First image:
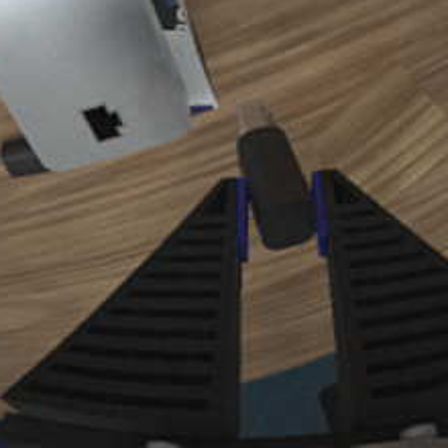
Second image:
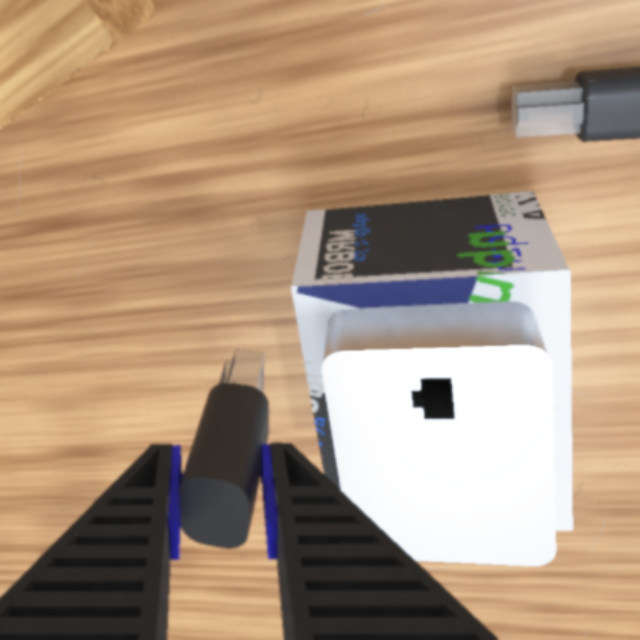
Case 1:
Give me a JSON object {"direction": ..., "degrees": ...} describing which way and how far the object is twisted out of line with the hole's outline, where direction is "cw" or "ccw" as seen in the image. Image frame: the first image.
{"direction": "cw", "degrees": 10}
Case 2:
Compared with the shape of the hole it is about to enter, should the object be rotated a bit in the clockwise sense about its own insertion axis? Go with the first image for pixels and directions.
No
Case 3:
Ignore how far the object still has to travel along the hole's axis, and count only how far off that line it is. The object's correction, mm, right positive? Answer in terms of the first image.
-41.8 mm
